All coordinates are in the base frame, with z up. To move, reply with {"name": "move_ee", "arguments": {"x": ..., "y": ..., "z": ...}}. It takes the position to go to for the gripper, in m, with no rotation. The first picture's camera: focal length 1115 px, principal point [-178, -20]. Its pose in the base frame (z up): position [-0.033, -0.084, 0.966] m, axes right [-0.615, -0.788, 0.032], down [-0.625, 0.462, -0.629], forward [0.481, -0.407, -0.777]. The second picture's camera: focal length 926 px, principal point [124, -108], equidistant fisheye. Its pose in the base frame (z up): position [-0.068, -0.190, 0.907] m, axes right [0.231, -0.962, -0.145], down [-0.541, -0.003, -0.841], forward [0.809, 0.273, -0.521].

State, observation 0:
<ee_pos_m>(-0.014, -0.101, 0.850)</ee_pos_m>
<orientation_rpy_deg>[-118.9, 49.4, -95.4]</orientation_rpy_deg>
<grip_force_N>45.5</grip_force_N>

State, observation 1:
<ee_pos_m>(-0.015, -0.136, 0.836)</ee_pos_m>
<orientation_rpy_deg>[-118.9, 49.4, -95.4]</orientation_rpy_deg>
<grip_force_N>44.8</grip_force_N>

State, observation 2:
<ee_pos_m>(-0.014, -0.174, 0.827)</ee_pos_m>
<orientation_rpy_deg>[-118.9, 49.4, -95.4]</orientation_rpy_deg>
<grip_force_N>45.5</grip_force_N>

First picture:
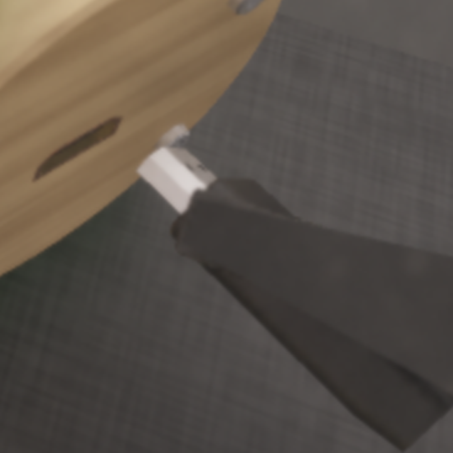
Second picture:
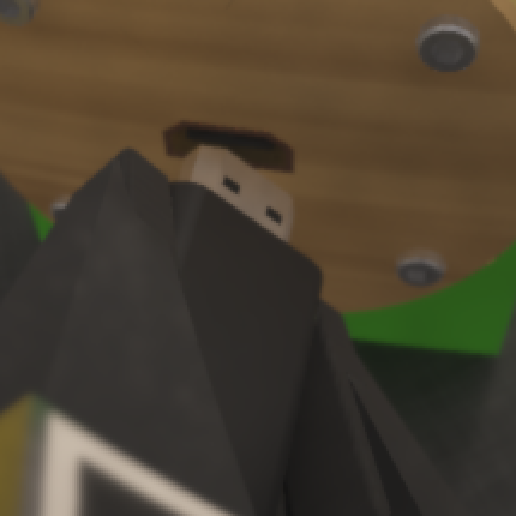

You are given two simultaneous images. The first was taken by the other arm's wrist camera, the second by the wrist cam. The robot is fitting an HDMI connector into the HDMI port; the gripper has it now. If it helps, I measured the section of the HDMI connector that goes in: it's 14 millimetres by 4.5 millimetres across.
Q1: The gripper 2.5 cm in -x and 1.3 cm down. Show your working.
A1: Now at (-0.014, -0.174, 0.827)
Move by (-0.025, 0.000, -0.013)
x: -0.014 - 0.025 = -0.039
y: -0.174 + 0.000 = -0.174
z: 0.827 - 0.013 = 0.814
=> {"name": "move_ee", "arguments": {"x": -0.039, "y": -0.174, "z": 0.814}}
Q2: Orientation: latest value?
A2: [-118.9, 49.4, -95.4]
